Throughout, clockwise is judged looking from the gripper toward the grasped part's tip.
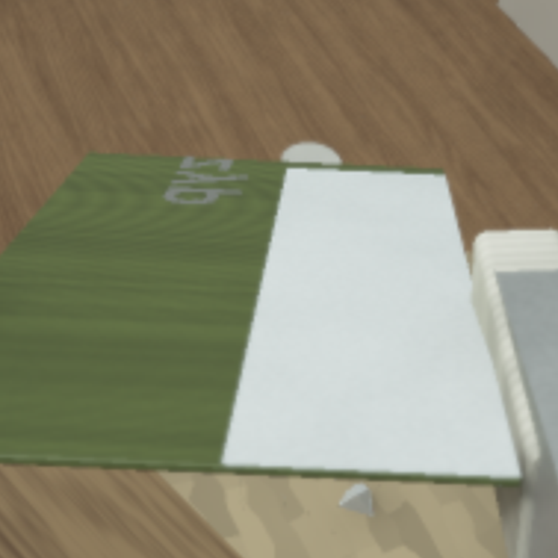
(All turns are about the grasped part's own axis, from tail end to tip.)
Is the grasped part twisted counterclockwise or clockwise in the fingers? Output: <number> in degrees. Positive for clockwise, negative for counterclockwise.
4
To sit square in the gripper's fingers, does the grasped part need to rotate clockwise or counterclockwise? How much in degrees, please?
4° counterclockwise
